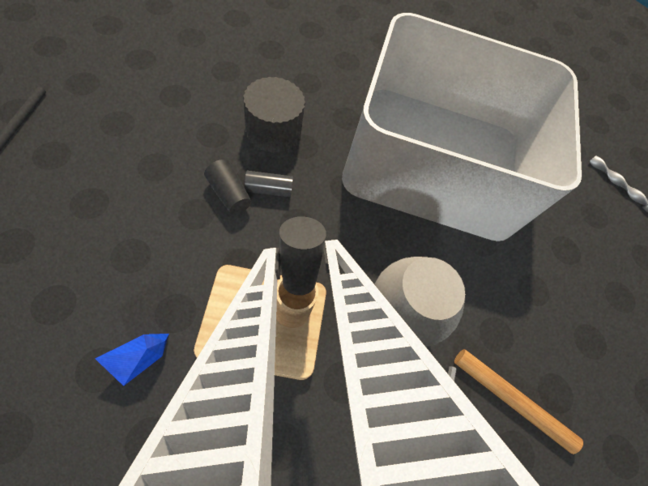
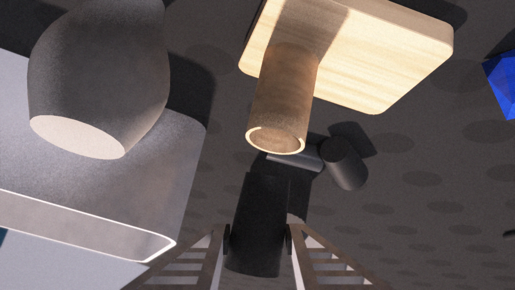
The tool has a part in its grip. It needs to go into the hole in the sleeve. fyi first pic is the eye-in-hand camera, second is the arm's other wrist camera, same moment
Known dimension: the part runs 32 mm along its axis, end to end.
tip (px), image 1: x=299, y=282
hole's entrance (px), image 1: x=297, y=291
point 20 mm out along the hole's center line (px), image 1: x=300, y=277
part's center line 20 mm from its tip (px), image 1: x=301, y=252
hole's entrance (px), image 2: x=274, y=141
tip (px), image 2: x=268, y=175
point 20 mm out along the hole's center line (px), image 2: x=264, y=195
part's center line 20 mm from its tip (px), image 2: x=257, y=235
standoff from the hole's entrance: 13.0 mm
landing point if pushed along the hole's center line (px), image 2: x=275, y=141
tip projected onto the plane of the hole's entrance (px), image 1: x=297, y=290
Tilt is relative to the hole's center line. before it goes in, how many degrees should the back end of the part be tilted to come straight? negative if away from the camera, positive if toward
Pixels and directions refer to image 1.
+19°
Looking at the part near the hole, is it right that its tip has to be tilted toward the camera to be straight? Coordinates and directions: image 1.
No
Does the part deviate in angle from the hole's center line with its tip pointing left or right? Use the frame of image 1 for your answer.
right
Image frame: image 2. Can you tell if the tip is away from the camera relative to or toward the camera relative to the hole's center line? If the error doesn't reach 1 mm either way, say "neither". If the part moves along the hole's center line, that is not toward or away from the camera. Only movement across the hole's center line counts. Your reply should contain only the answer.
neither
